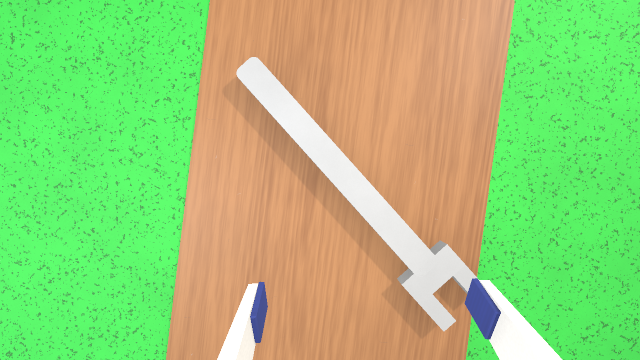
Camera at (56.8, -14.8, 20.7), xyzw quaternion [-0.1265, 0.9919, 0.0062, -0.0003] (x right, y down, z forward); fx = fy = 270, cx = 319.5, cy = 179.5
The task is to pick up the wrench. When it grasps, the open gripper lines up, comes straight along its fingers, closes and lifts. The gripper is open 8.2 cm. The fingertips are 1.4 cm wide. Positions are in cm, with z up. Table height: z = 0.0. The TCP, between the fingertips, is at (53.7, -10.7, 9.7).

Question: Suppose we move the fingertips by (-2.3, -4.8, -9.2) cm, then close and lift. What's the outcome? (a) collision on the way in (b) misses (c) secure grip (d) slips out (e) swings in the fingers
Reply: a

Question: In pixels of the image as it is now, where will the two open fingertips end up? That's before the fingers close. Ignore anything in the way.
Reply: (337, 185) and (447, 183)

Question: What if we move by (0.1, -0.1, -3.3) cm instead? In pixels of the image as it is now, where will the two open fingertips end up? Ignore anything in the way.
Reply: (278, 265) and (433, 262)

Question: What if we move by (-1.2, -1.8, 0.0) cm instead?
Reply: (306, 258) and (507, 254)
